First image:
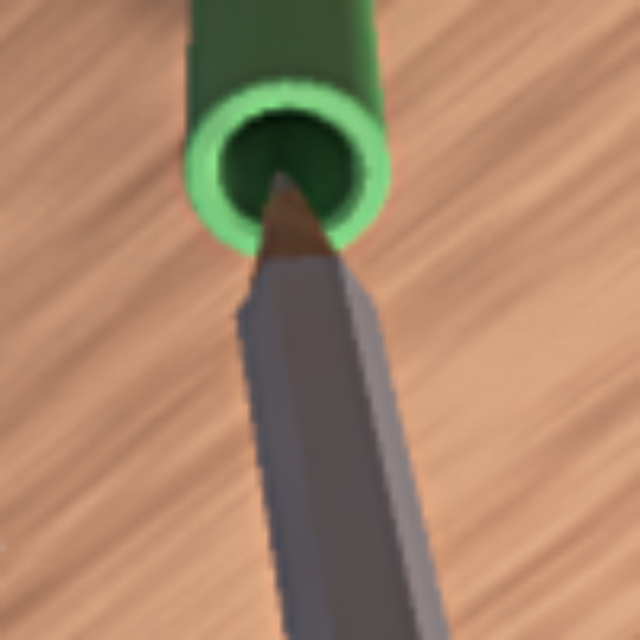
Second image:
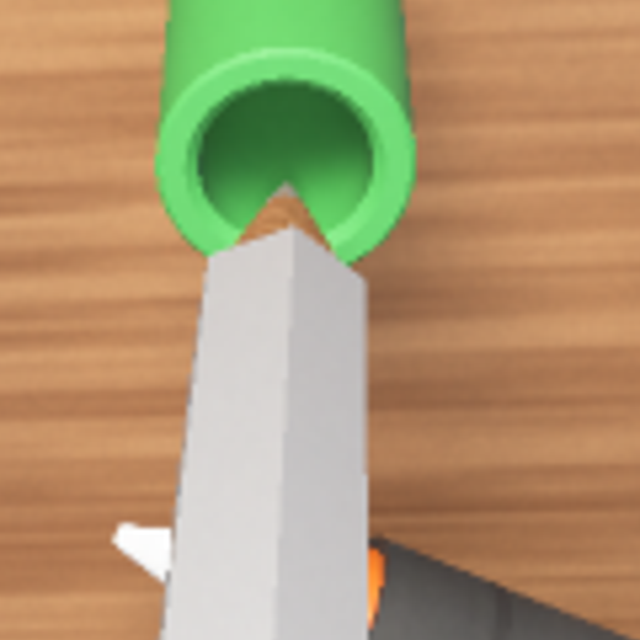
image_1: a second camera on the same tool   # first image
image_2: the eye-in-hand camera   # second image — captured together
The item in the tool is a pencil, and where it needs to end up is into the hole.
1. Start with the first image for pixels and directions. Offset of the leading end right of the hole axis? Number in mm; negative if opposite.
-1
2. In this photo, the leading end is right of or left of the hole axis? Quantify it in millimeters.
1 mm left
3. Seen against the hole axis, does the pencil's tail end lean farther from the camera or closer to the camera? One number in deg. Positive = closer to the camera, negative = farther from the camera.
-4
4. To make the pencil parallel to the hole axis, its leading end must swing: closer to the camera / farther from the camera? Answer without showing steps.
Farther
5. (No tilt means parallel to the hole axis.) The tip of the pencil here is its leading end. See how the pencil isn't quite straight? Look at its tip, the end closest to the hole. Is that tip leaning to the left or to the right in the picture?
Left
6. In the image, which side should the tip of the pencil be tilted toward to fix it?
Right
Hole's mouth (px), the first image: [286, 174]
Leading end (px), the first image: [280, 177]
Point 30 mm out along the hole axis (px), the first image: [293, 373]
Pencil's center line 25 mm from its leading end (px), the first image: [314, 358]
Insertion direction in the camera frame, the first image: [-0.06, -0.61, 0.79]
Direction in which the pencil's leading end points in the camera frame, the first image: [-0.15, -0.65, 0.74]
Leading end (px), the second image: [286, 192]
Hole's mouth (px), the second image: [285, 170]
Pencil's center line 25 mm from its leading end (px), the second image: [276, 356]
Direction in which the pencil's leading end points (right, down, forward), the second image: [0.08, -0.51, 0.86]
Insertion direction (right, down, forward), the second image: [0.05, -0.60, 0.80]
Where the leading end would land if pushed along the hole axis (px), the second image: [286, 181]
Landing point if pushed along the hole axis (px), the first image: [280, 168]
